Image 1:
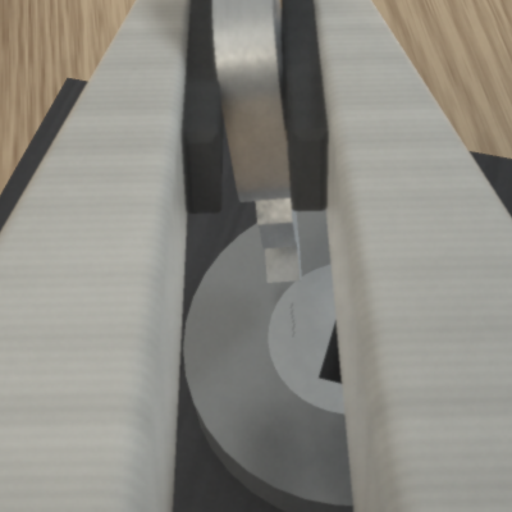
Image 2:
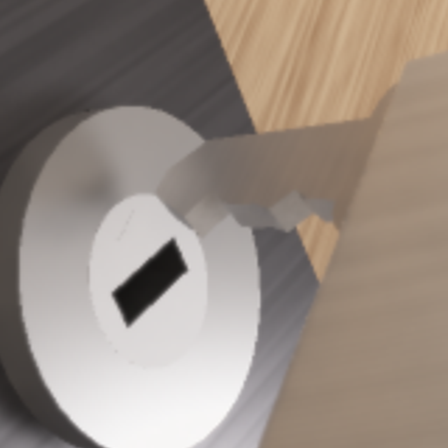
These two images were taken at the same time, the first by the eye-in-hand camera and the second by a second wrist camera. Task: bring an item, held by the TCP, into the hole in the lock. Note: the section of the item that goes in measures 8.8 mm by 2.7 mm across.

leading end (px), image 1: [285, 268]
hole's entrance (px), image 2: [150, 281]
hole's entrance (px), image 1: [351, 334]
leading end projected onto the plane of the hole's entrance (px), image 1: [288, 289]
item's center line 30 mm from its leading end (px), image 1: [252, 33]
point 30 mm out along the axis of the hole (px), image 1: [335, 112]
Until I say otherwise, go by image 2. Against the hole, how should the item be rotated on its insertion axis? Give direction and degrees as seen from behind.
Clockwise 19°
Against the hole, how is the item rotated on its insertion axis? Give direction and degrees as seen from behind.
Anticlockwise 19°
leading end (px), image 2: [169, 192]
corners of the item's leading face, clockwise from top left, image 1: [269, 257], [300, 255], [301, 280], [270, 282]
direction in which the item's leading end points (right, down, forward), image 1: [0.10, 0.71, 0.70]
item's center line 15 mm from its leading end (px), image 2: [317, 176]
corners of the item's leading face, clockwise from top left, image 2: [166, 170], [184, 192], [172, 215], [154, 193]
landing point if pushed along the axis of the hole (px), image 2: [139, 196]
